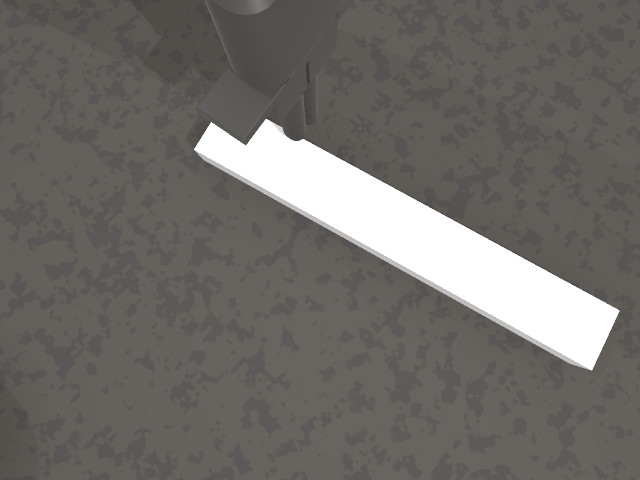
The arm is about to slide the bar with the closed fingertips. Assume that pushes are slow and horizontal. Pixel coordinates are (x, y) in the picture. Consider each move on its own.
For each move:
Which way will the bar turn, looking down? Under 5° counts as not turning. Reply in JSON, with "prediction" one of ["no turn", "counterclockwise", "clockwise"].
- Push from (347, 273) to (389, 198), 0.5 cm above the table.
{"prediction": "clockwise"}
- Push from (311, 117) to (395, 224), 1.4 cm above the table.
{"prediction": "counterclockwise"}
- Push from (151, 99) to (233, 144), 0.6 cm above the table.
{"prediction": "no turn"}
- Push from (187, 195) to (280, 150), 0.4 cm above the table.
{"prediction": "clockwise"}
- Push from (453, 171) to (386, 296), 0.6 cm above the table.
{"prediction": "clockwise"}
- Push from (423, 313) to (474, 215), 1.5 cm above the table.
{"prediction": "counterclockwise"}
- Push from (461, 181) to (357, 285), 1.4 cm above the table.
{"prediction": "clockwise"}
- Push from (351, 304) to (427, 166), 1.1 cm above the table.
{"prediction": "clockwise"}
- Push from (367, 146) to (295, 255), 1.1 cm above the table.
{"prediction": "counterclockwise"}
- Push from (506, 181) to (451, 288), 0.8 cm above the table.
{"prediction": "clockwise"}
